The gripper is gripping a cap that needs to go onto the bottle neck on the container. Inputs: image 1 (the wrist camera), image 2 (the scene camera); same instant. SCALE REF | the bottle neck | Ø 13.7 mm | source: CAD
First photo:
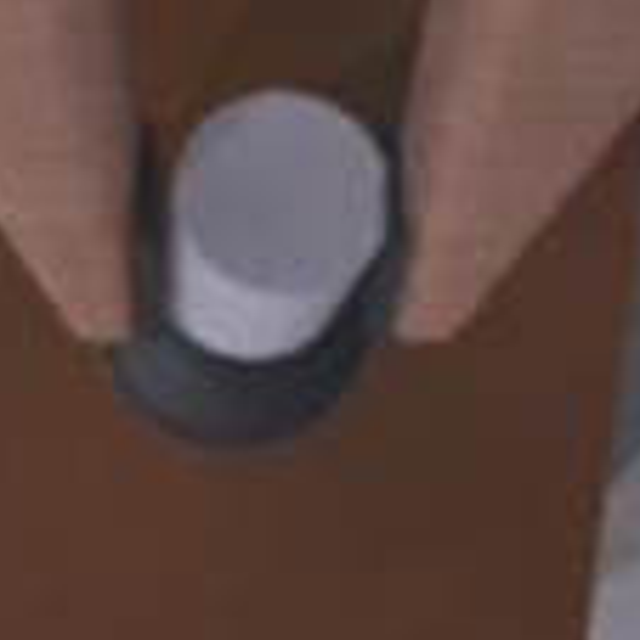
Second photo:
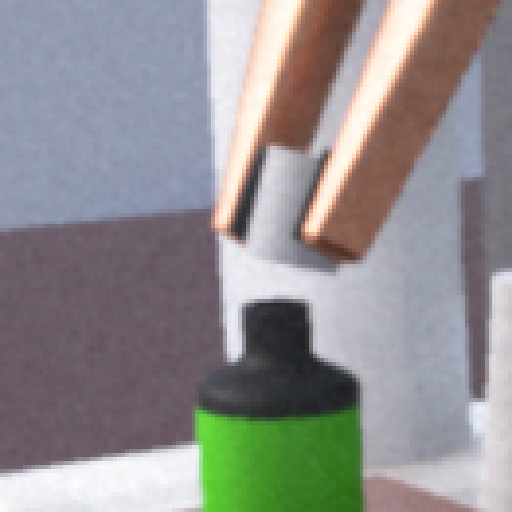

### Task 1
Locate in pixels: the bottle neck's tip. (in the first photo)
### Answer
[249, 311]
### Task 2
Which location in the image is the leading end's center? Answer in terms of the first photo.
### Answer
[250, 267]
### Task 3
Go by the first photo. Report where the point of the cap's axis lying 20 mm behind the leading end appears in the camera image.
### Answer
[281, 198]
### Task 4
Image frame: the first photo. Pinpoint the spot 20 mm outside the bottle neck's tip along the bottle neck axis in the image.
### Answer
[270, 314]
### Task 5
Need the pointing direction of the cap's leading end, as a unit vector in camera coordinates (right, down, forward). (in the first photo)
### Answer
[-0.11, 0.23, 0.97]
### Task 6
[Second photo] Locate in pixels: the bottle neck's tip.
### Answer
[275, 304]
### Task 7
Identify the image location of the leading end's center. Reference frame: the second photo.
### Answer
[291, 264]
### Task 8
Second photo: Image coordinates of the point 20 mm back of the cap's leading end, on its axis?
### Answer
[314, 163]
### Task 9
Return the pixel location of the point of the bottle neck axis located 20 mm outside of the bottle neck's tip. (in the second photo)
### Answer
[271, 201]
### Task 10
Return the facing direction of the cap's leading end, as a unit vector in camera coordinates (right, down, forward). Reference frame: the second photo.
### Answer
[-0.23, 0.97, 0.07]
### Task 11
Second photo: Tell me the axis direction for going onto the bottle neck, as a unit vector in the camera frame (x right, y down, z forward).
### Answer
[0.02, 0.97, 0.22]
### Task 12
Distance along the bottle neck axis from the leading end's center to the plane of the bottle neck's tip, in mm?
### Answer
7 mm
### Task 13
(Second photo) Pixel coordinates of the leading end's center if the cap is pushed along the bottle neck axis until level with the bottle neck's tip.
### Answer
[292, 300]
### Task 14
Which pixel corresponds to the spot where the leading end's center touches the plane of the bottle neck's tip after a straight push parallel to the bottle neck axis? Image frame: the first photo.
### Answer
[243, 267]
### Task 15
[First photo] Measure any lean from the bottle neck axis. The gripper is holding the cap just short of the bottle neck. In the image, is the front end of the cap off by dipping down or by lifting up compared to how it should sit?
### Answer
down
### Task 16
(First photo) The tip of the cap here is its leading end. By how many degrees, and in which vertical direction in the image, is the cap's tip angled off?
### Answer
17° down
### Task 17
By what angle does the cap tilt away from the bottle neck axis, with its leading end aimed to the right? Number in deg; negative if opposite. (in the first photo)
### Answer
-2
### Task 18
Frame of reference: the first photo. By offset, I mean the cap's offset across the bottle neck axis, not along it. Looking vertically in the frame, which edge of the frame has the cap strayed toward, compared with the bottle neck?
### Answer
The top edge
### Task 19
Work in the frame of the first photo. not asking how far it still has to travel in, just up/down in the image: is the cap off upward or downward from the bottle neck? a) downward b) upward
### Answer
b
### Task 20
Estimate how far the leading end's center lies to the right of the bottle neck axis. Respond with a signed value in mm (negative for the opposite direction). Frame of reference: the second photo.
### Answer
3
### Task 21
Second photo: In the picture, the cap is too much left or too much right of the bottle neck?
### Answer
Too much right
